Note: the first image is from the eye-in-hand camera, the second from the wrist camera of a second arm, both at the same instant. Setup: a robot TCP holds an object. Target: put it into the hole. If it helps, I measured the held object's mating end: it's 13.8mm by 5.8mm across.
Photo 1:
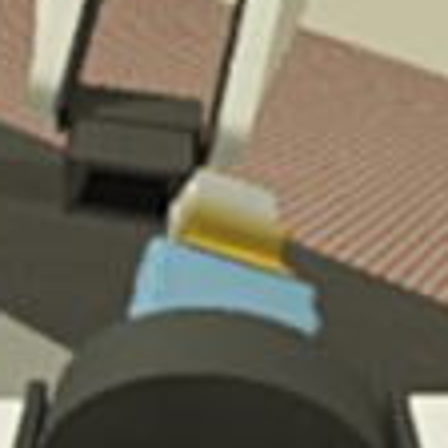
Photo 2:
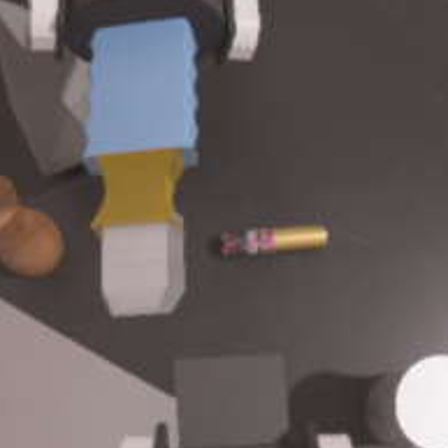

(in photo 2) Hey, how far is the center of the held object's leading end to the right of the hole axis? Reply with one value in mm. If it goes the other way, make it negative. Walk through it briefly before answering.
Leading end at (138, 311), hole at (226, 359)
Gap along the axis ≈ 7.6 mm
Pushed straight in, it lands at (140, 358)
Its miss has a component of 85.5 px left
Scale that way ≈ 6.27 px/mm
Offset = 85.5 / 6.27 = 13.6 mm
Answer: -13.6
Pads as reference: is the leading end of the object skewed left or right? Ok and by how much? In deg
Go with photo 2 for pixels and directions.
2° left
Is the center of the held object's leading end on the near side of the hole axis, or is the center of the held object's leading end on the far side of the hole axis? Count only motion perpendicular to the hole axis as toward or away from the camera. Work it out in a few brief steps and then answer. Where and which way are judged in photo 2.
Photo 2: leading end at (138, 311), hole at (226, 359)
Photo 1: leading end at (230, 193), hole at (125, 192)
Let g be the gap along the axis, d the offset away from photo 2's camera, and s the offset to the right in photo 2
s ≈ -13.6 mm
In photo 2 it looks 8.6 mm out along the axis: 0.99 g - 0.17 d - 0.01 s = 8.6
In photo 1 it looks -2.0 mm out along the axis: 0.41 g + 0.91 d = -2.0
Solving: g = 7.6 mm, d = -5.6 mm
Answer: Near side
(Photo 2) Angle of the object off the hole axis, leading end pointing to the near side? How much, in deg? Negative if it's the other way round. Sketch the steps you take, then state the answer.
Leading end at (138, 311)
50 mm back along its center line: (142, 52)
If it were straight, that would be at (132, 52)
The difference has a component of 0.6 px to the far side
At about 3.12 px/mm, that's 0.6 / 3.12 = 0.2 mm
Its rear end leans asin(0.2 / 50) = 0° that way
Answer: 0
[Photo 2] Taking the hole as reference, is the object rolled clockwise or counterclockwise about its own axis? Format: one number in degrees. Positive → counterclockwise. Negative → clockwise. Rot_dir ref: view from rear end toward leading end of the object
-10
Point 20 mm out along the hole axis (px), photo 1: (115, 258)
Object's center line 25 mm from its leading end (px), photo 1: (226, 283)
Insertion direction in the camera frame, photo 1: [0.00, -0.38, 0.92]
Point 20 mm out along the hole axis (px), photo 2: (217, 244)
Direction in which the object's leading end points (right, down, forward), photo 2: [0.03, 0.97, -0.26]
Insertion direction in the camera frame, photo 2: [0.07, 0.97, -0.25]
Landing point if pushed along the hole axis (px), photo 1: (229, 170)
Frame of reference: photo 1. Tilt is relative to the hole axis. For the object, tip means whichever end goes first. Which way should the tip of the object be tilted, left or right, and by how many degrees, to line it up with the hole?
Left, 2 degrees
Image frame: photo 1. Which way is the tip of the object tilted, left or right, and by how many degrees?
Right, 2 degrees
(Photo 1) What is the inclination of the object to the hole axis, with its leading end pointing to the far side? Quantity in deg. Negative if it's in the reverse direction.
0
